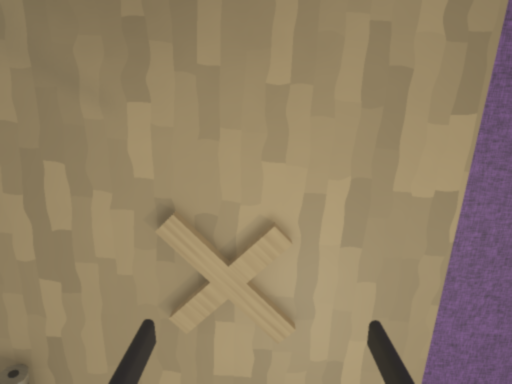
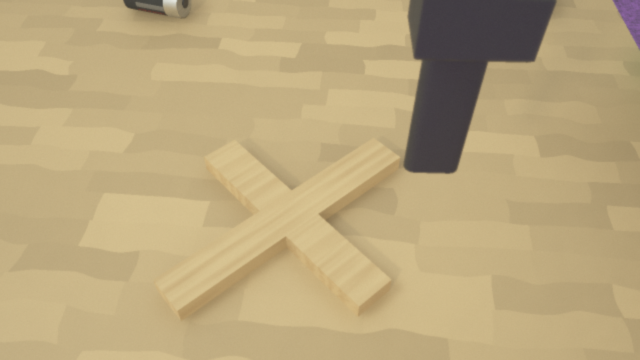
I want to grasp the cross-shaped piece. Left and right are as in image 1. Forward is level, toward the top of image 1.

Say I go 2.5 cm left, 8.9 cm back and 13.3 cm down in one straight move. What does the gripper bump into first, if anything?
The cross-shaped piece
